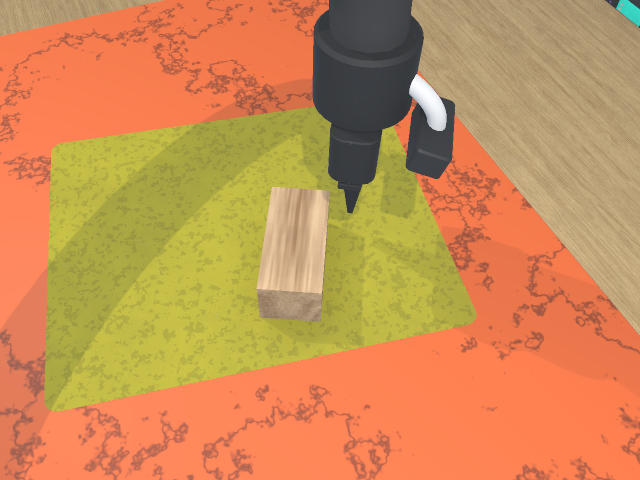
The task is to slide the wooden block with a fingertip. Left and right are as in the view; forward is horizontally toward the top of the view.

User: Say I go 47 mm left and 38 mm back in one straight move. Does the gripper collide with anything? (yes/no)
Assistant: yes
